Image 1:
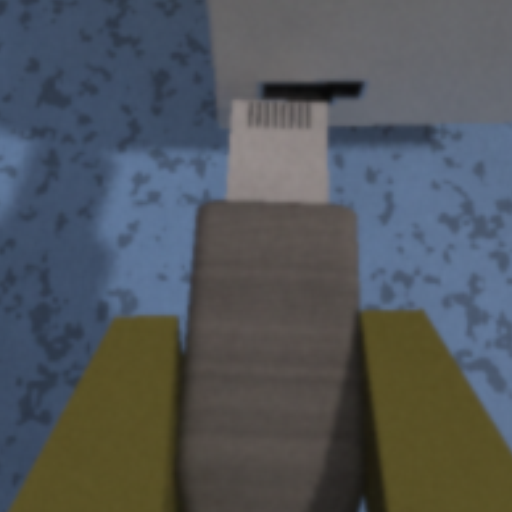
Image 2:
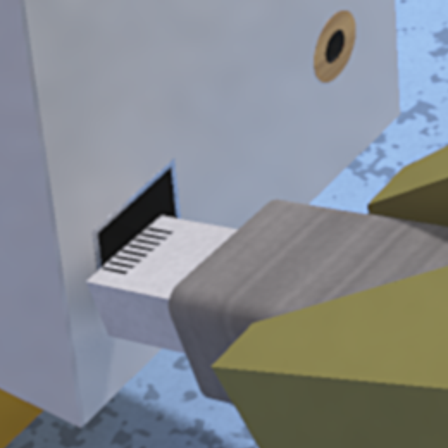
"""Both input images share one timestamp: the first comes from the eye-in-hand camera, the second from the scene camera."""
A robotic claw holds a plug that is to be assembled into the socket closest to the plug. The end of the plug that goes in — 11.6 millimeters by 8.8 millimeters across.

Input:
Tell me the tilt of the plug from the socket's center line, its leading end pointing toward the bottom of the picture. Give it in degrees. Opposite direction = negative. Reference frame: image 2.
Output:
8
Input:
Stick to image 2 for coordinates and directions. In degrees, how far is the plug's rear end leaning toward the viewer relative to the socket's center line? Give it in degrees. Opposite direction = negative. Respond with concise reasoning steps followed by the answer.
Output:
If it were straight, the plug would be seen about 59° from end-on
It's seen about 44° from end-on
Its rear end leans 59 - 44 = 15° toward the viewer, so its leading end points away from the viewer
Answer: 15
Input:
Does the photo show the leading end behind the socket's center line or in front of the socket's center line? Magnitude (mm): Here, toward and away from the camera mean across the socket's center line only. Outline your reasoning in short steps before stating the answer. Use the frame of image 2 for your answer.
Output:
Image 2: leading end at (133, 275), socket at (137, 226)
Image 1: leading end at (279, 114), socket at (312, 90)
Let g be the gap along the axis, d the offset away from image 2's camera, and s the offset downward in image 2
s ≈ 4.6 mm
In image 2 it looks 1.5 mm out along the axis: 0.86 g + 0.52 d - 0.01 s = 1.5
In image 1 it looks -4.2 mm across the axis (right is positive): 0.6 d - 0.8 s = -4.2
Solving: g = 2.3 mm, d = -0.9 mm
Answer: in front, 0.9 mm
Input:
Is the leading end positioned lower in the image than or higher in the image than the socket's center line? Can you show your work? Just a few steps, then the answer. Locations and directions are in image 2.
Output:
Leading end at (133, 275), socket at (137, 226)
Gap along the axis ≈ 2.3 mm
Pushed straight in, it lands at (115, 267)
Its miss has a component of 45.7 px toward the bottom of the picture
Scale that way ≈ 9.94 px/mm
Offset = 45.7 / 9.94 = 4.6 mm
Answer: lower
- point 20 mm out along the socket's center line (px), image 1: (320, 259)
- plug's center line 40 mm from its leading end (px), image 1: (270, 469)
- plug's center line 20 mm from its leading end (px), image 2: (277, 304)
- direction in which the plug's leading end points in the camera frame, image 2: [-0.69, -0.02, 0.72]
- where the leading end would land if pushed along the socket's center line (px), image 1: (278, 96)
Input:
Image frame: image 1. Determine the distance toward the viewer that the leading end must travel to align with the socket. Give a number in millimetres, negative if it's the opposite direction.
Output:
2.1
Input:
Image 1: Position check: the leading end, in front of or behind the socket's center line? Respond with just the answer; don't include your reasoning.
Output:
behind
